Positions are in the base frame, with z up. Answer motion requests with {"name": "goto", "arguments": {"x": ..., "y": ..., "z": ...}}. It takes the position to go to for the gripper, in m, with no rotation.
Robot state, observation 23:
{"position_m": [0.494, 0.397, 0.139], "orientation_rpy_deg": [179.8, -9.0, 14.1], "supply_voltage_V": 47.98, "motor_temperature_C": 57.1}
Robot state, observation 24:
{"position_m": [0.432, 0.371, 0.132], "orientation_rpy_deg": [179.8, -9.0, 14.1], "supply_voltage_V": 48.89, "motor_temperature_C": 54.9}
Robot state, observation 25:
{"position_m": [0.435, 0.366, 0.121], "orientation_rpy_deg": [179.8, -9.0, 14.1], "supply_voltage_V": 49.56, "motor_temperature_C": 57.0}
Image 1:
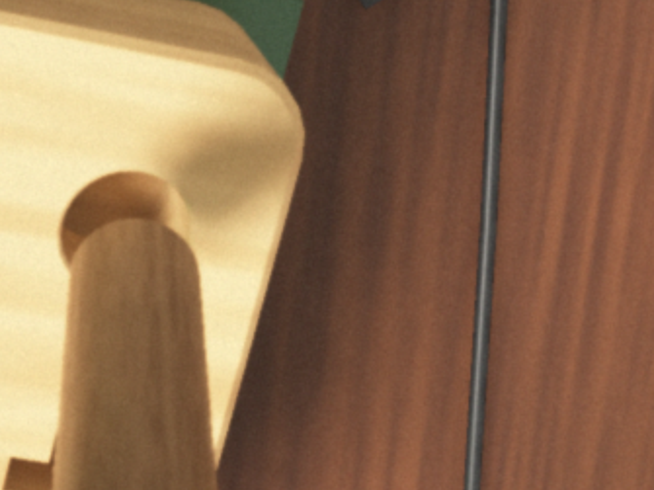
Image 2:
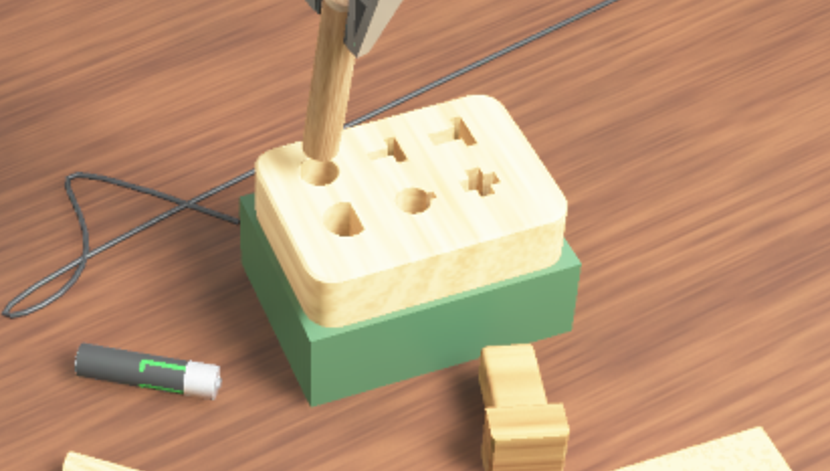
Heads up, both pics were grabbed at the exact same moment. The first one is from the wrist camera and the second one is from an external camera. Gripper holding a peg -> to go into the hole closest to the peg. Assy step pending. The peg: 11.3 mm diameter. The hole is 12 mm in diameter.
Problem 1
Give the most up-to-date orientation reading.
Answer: [179.8, -9.0, 14.1]
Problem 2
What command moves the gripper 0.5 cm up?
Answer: {"name": "goto", "arguments": {"x": 0.435, "y": 0.366, "z": 0.126}}
